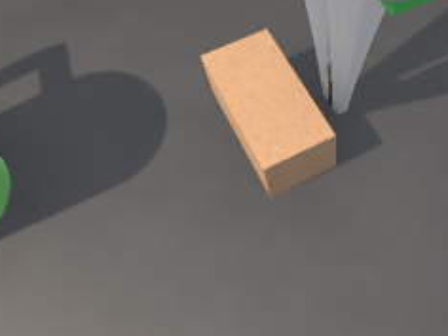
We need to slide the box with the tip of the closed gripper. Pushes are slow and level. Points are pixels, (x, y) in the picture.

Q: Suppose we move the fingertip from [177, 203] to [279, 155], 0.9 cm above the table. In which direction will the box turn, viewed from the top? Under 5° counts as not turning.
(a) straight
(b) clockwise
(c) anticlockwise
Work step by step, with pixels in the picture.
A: In the picture, it goes mostly right.
The center of mass is at [268, 111]. Projected to the push's height, it's at [269, 117].
The push's line passes below the center of mass.
Pushing right, below the center of mass, turns it counterclockwise.
Answer: c
